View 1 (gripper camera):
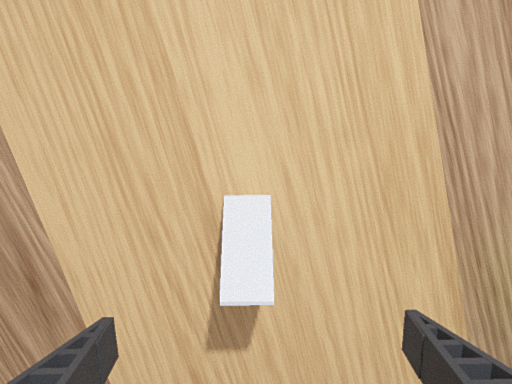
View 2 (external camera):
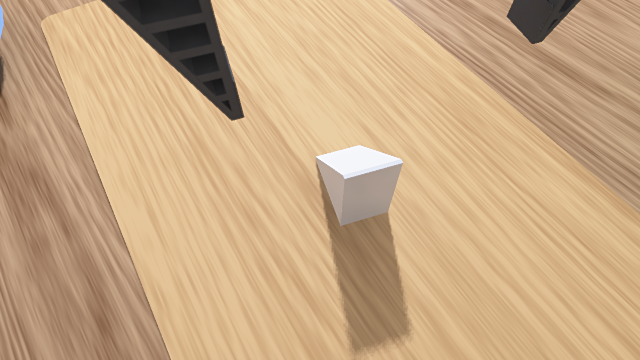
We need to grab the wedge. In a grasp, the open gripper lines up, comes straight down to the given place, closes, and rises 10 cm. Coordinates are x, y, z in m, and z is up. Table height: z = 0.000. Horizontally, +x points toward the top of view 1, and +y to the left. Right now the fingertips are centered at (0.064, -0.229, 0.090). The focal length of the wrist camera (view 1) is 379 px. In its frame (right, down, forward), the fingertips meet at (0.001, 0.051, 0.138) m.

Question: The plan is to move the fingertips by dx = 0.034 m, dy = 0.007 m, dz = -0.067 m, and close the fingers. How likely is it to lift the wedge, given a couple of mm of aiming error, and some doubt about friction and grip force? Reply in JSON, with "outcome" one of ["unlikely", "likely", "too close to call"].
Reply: {"outcome": "unlikely"}

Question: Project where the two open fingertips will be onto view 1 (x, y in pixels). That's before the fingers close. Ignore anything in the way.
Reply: (143, 197) and (346, 192)

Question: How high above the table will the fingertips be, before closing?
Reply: 0.023 m

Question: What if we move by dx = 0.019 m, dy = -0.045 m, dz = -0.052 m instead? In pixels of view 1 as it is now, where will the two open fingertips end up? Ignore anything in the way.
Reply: (243, 236) and (458, 231)

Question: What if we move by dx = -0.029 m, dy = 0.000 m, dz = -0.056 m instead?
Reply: (158, 320) and (357, 315)
